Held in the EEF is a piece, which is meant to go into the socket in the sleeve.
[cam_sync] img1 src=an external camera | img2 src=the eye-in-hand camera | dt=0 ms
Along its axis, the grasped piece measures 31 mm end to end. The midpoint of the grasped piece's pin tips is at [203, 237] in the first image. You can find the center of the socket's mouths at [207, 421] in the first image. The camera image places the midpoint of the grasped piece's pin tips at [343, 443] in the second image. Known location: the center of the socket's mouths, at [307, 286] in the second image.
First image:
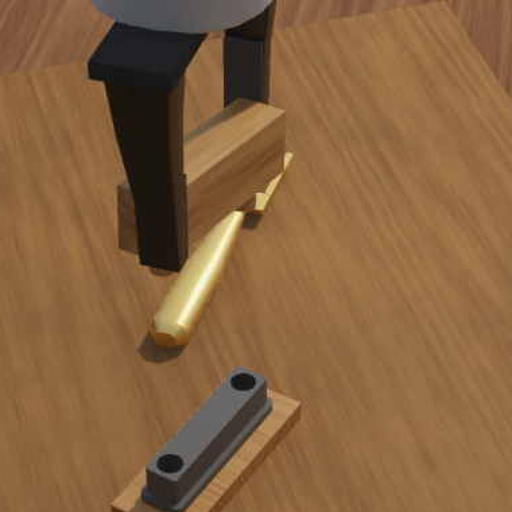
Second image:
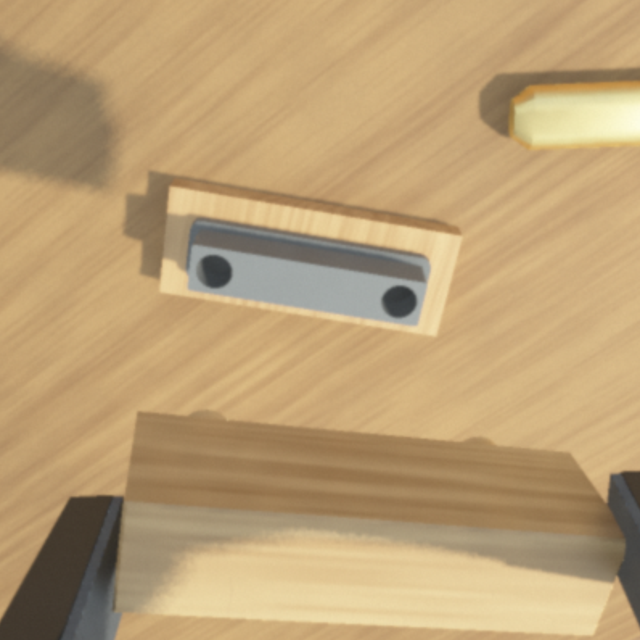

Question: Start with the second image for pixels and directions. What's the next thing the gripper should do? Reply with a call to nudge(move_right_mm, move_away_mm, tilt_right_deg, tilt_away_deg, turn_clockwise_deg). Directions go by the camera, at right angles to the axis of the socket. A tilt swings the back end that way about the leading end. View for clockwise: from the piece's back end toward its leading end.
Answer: nudge(-7.2, 3.1, -7, 2, -1)
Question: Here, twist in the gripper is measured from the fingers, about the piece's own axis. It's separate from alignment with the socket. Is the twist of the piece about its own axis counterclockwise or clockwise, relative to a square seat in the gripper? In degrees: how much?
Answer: clockwise, 14°
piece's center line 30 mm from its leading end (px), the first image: [204, 149]
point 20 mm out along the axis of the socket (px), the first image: [206, 376]
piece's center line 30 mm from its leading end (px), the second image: [378, 571]
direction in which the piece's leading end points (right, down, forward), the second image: [-0.13, -0.42, 0.90]
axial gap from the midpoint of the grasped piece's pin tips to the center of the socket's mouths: 69.0 mm
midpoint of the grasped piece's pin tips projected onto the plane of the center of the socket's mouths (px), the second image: [338, 275]
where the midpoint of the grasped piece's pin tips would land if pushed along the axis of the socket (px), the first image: [207, 405]
